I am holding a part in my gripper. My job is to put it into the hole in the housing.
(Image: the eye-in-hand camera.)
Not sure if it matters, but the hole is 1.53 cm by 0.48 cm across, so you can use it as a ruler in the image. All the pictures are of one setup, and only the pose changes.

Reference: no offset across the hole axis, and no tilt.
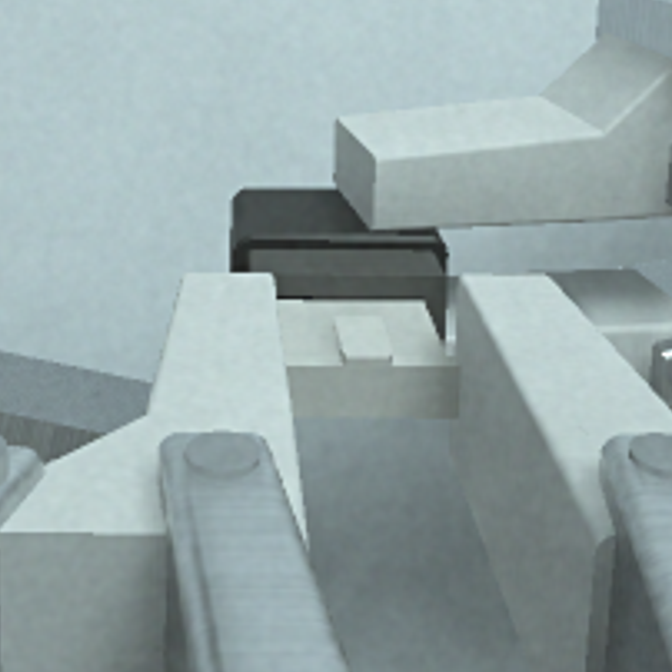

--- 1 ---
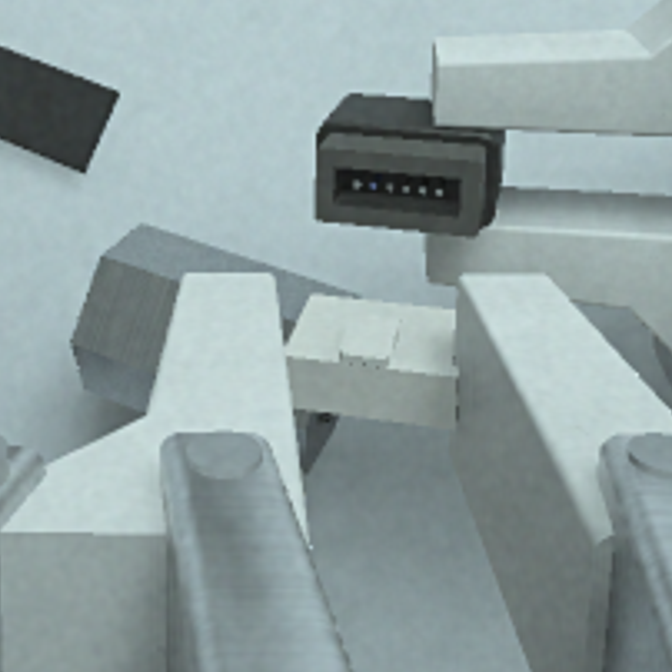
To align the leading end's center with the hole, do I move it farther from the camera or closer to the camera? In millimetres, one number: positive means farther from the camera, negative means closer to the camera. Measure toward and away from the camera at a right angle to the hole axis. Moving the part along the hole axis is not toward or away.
-4
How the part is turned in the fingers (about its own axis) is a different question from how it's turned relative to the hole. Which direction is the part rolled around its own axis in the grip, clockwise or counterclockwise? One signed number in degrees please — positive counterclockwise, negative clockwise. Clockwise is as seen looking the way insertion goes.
0
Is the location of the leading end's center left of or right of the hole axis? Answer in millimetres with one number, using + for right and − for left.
4
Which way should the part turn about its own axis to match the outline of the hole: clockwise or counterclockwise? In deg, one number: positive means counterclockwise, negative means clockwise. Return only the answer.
0
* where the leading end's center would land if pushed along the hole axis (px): (416, 236)
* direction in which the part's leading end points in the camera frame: [0.25, -0.20, 0.95]

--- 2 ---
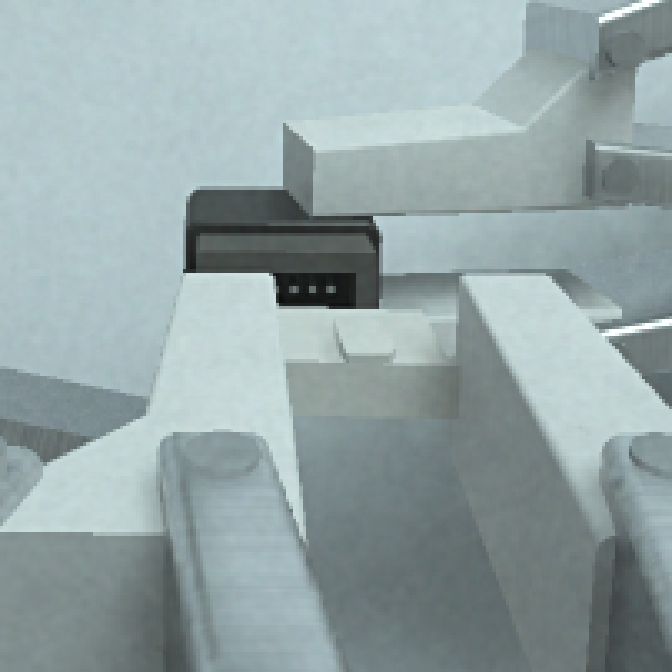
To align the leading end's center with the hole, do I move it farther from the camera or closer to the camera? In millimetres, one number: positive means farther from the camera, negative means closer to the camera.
-1
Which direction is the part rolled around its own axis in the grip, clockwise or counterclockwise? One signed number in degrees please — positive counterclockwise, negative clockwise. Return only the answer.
-1
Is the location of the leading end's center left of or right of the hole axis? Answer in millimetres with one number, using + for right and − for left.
5
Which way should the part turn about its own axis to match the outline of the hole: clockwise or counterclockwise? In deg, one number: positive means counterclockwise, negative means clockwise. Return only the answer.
1
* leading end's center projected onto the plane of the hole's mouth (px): (335, 293)
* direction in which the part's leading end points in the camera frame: [-0.02, -0.13, 0.99]

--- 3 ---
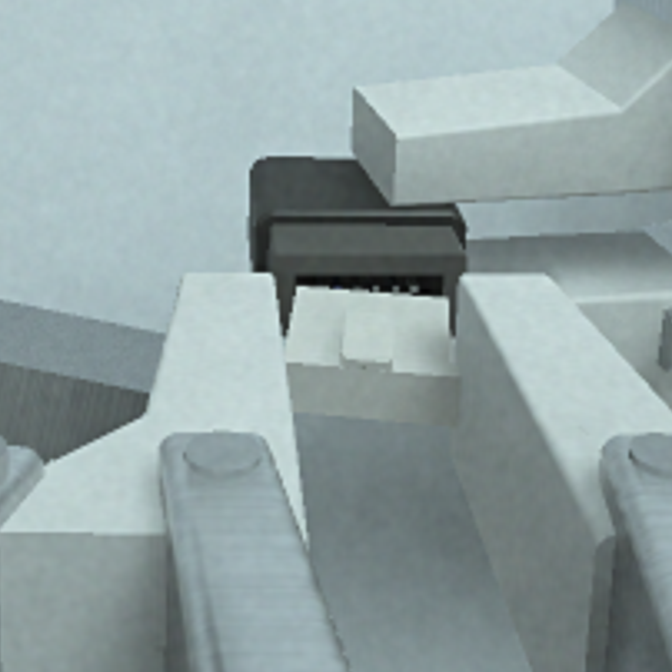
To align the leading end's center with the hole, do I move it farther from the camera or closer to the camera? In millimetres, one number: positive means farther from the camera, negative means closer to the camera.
0
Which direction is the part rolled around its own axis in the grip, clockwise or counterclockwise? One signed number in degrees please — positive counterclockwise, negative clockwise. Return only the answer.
0
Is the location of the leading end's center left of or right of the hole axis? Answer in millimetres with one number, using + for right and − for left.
0
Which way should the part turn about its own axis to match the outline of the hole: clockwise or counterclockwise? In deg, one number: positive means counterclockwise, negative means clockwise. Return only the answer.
0
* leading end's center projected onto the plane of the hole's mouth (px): (367, 297)
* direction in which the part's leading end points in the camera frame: [0.15, -0.28, 0.95]

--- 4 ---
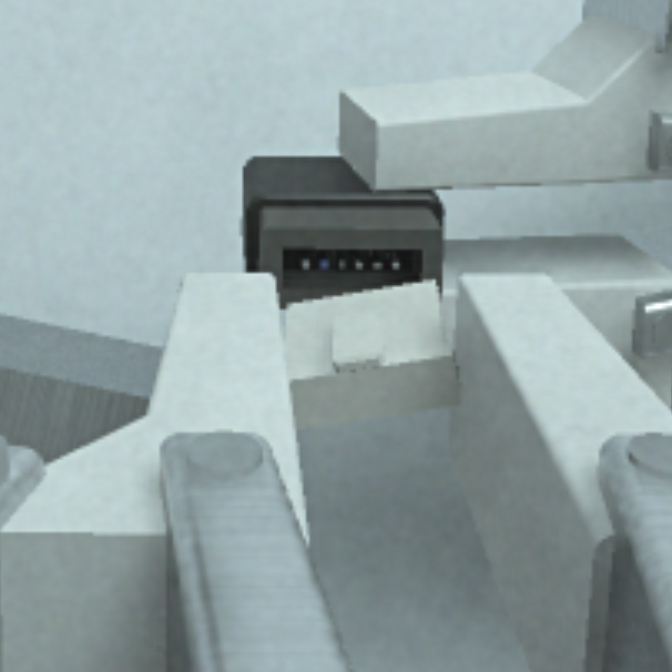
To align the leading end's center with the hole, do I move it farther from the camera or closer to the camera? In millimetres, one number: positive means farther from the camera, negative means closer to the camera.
0
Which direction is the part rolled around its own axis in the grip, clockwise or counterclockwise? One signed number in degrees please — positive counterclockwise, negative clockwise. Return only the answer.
14
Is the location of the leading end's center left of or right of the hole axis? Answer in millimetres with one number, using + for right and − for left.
0
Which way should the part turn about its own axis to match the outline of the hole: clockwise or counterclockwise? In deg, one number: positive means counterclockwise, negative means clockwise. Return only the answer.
-14
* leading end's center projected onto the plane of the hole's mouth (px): (352, 269)
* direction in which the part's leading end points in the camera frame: [0.10, -0.28, 0.95]

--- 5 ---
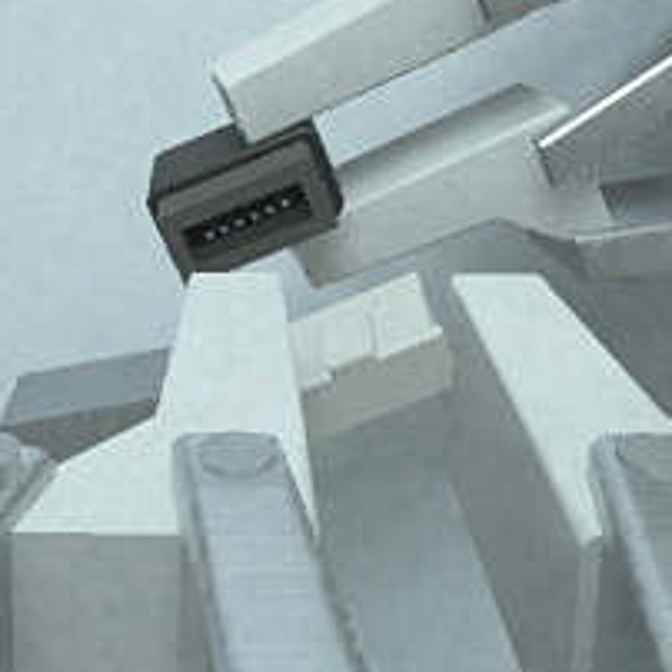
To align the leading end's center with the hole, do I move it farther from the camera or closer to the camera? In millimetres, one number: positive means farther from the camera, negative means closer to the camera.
-4
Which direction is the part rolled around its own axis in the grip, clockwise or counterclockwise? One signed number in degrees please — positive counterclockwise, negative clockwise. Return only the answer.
26
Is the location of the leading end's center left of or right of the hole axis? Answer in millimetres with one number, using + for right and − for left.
10
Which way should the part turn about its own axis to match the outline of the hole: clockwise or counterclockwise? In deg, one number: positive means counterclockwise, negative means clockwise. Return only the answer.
-2
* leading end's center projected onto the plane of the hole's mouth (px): (333, 239)
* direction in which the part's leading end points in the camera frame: [0.04, -0.23, 0.97]

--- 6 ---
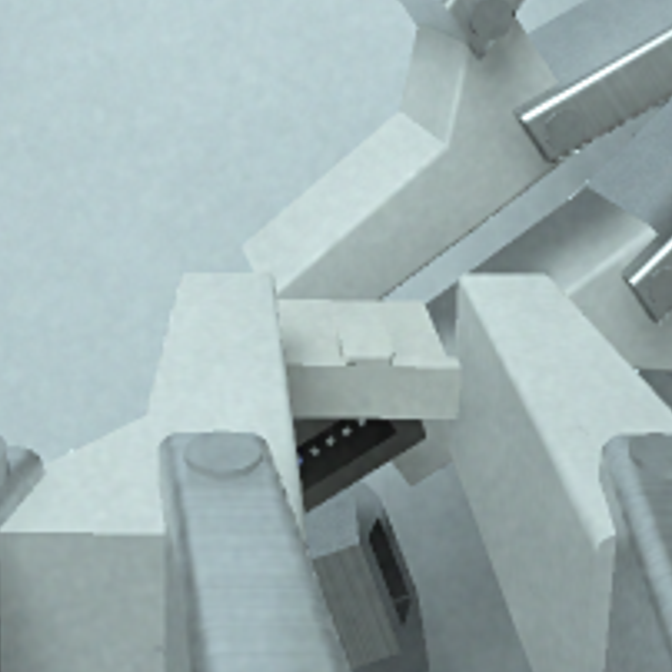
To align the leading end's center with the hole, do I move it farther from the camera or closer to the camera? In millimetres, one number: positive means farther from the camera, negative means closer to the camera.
15
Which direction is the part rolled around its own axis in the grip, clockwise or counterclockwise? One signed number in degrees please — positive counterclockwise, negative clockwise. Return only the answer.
-1
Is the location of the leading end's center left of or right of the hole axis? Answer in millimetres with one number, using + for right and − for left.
6
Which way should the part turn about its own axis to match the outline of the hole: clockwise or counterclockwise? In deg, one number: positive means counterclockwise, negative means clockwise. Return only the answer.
36
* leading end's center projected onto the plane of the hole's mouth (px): (347, 318)
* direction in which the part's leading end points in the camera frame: [-0.02, -0.20, 0.98]

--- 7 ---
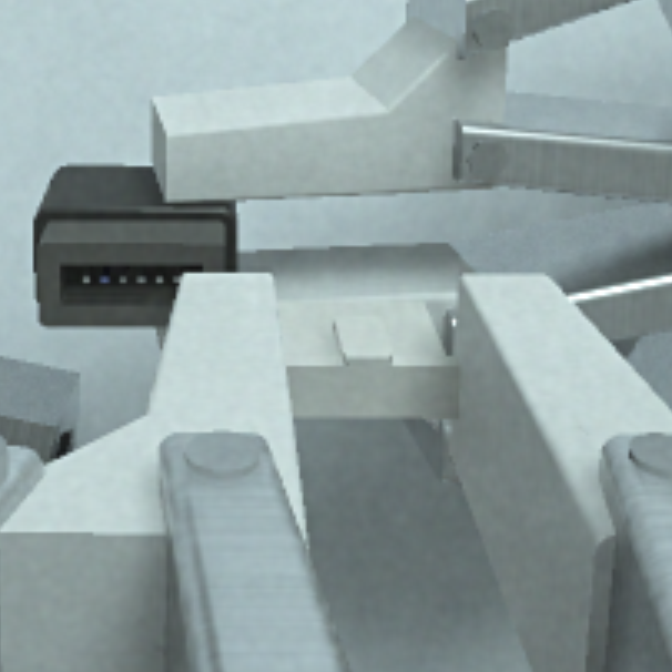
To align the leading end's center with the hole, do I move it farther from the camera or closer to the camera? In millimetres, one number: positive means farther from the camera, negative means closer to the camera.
-2
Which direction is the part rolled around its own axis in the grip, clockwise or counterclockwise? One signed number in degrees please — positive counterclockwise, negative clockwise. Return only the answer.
0
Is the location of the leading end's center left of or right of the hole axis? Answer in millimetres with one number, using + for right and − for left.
22
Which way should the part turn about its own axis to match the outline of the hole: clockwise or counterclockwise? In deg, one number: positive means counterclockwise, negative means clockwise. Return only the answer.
0
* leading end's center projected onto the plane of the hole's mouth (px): (339, 290)
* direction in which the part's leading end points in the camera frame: [-0.02, -0.20, 0.98]
